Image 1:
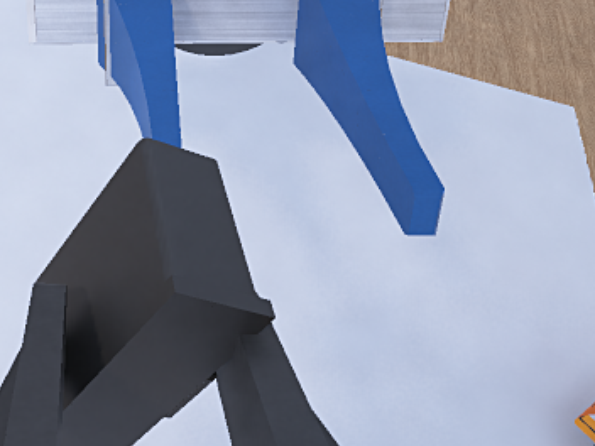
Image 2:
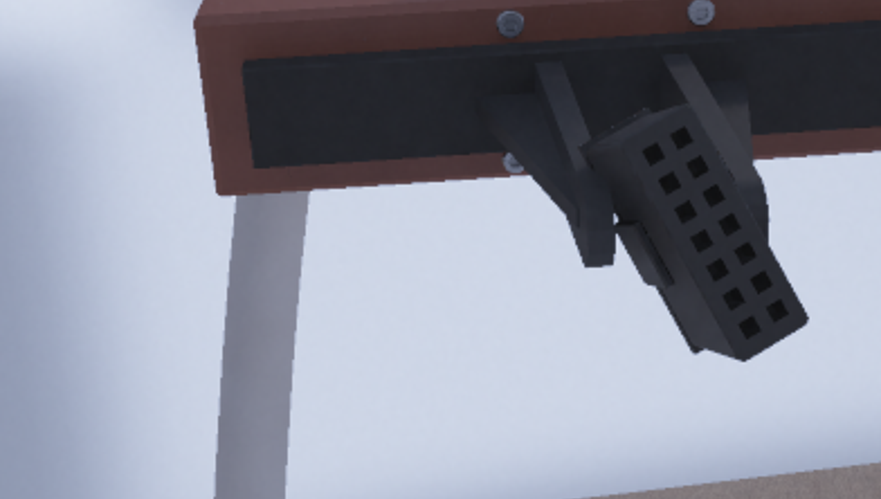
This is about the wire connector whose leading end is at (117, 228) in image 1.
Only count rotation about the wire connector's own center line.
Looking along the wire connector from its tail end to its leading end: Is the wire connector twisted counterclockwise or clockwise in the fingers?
clockwise
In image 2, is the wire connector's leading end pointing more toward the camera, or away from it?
toward
